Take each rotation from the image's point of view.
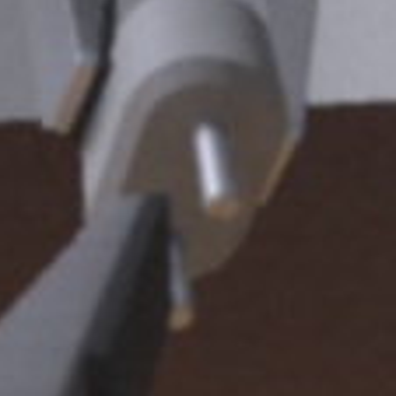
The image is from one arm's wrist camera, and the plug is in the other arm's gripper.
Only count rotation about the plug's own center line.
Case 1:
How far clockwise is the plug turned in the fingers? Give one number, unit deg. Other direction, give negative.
-6
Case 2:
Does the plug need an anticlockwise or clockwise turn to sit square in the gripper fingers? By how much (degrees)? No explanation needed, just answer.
clockwise, 6 degrees
